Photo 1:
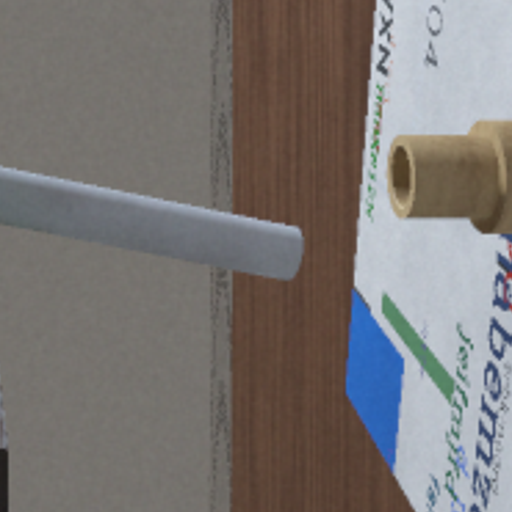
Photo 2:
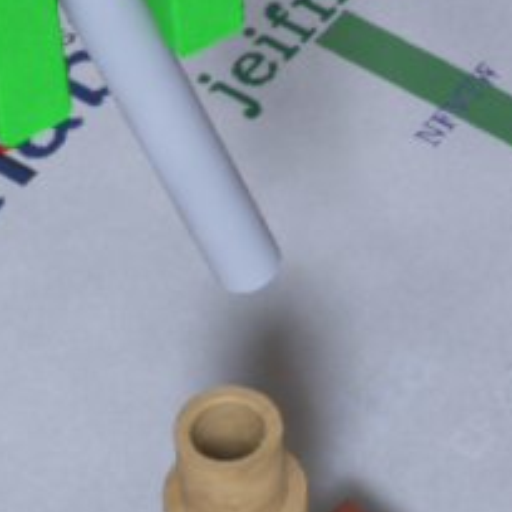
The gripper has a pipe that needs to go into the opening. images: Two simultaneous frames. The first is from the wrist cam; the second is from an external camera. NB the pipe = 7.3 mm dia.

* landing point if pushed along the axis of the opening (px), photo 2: (255, 353)
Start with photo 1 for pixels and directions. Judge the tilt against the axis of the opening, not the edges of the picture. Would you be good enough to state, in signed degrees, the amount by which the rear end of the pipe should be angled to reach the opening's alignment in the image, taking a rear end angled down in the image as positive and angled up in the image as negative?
+11.0°
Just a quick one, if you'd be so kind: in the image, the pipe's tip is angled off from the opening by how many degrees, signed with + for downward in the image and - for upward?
+11.0°
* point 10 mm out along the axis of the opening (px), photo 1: (326, 176)
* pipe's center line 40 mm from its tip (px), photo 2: (130, 50)
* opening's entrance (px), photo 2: (227, 429)
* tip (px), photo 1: (290, 253)
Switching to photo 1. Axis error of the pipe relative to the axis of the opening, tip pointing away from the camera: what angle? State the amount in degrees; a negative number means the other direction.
10.0
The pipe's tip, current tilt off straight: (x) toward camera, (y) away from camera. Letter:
y
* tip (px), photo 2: (246, 262)
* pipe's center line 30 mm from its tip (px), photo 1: (78, 211)
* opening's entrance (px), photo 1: (400, 176)
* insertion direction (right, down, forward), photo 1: [1.00, 0.00, 0.00]
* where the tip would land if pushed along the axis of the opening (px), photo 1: (403, 254)
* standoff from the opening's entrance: 15.1 mm
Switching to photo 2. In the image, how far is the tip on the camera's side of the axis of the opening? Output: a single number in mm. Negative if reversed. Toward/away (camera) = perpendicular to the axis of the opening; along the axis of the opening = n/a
-9.7
